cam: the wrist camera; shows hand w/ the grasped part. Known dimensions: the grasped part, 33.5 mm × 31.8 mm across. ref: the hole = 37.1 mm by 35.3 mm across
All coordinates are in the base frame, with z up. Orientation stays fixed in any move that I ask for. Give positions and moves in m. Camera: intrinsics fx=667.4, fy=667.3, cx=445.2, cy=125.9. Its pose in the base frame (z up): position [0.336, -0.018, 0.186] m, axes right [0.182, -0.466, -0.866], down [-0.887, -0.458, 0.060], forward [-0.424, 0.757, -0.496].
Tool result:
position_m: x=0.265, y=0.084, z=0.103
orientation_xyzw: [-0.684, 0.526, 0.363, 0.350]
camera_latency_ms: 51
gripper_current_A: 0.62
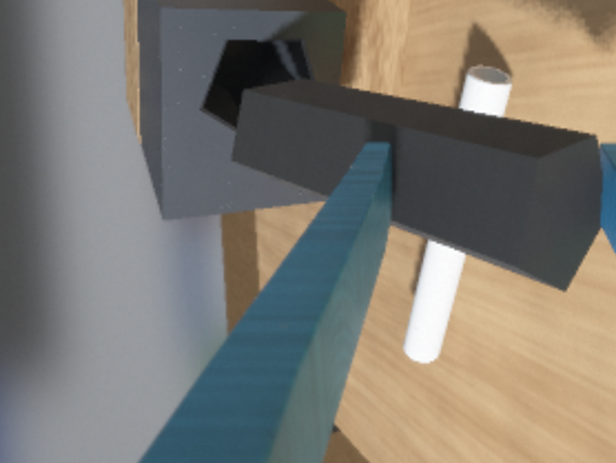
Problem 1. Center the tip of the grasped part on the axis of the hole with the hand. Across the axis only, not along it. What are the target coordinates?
x=0.272, y=0.084, z=0.103
